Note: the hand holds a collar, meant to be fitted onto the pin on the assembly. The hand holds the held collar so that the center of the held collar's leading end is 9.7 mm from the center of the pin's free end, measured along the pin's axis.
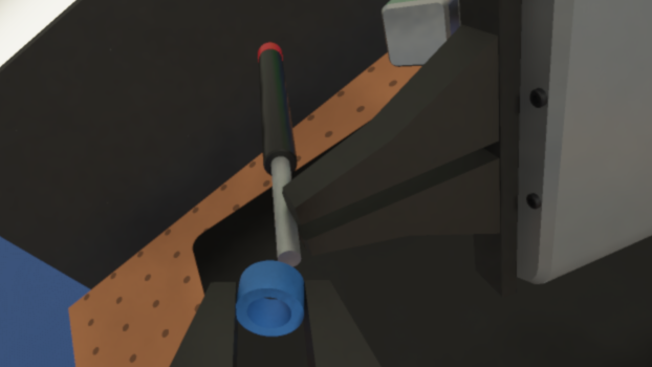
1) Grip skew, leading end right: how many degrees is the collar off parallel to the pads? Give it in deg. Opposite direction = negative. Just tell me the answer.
6

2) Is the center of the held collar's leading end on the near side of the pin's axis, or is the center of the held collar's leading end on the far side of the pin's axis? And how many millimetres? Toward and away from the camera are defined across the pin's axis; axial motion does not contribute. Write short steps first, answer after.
Leading end at (272, 284), pin at (289, 259)
Gap along the axis ≈ 9.7 mm
Pushed straight on, it lands at (270, 259)
Its miss has a component of 1.4 px to the near side
Scale that way ≈ 2.49 px/mm
Offset = 1.4 / 2.49 = 0.6 mm
Answer: 0.6 mm to the near side

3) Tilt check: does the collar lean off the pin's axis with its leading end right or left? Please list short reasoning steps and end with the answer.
Leading end at (272, 284)
10 mm back along its center line: (269, 311)
If it were straight, that would be at (273, 313)
The difference has a component of 4.0 px left
At about 3.95 px/mm, that's 4.0 / 3.95 = 1.0 mm
Its back end leans asin(1.0 / 10) = 6° that way, so its leading end points right
Answer: right

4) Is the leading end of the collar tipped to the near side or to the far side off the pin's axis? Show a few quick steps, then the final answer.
Leading end at (272, 284)
10 mm back along its center line: (269, 311)
If it were straight, that would be at (273, 313)
The difference has a component of 2.2 px to the near side
At about 2.5 px/mm, that's 2.2 / 2.5 = 0.9 mm
Its back end leans asin(0.9 / 10) = 5° that way, so its leading end points to the far side
Answer: far side

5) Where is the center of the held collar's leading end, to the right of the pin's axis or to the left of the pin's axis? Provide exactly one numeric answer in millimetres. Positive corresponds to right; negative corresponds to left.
-5.3
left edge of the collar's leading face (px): (240, 284)
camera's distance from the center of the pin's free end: 13.3 cm
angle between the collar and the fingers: 6 degrees
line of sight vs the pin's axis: 45 degrees
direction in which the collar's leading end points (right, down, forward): [0.07, -0.62, 0.78]
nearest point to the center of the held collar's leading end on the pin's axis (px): (291, 284)
